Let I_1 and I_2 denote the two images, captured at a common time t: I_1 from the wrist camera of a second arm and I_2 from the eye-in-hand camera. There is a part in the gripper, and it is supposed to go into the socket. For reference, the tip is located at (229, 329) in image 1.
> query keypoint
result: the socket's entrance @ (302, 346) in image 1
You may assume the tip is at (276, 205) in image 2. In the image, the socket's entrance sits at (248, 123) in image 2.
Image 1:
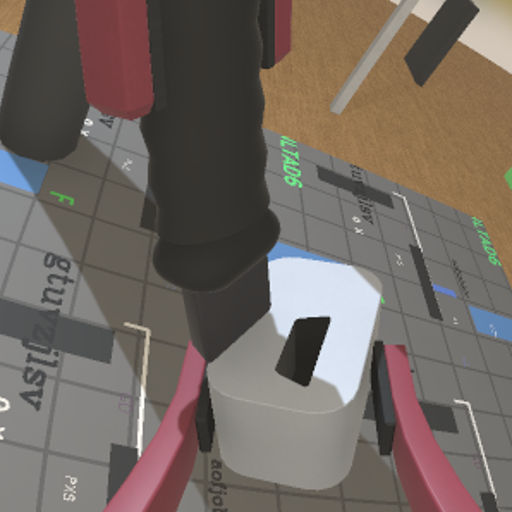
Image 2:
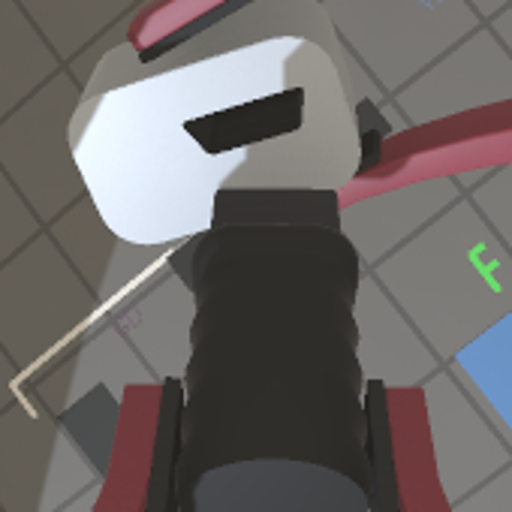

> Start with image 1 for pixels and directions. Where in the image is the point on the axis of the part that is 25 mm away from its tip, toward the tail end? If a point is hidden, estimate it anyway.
(215, 219)

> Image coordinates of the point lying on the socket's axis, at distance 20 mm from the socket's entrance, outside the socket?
(303, 261)

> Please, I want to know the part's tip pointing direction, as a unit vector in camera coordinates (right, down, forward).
[-0.01, 0.83, 0.56]

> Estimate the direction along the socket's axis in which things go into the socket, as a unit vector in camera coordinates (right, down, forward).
[-0.05, 0.82, 0.56]

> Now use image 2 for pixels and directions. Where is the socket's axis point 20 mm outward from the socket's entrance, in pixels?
(242, 180)

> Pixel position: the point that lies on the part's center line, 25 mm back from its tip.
(274, 292)

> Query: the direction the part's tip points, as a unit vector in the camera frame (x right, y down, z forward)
[-0.06, -0.53, 0.84]

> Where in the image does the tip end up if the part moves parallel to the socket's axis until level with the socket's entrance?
(276, 203)

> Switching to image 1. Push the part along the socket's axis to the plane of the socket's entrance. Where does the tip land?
(229, 331)

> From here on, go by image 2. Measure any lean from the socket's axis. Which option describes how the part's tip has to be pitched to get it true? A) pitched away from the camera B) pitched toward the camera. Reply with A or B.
A

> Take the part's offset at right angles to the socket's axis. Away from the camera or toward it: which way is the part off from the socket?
away

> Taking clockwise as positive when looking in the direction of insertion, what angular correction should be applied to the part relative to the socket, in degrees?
-19.4°

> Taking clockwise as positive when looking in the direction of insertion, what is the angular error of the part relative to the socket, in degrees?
19.4°

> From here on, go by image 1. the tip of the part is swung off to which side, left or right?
right
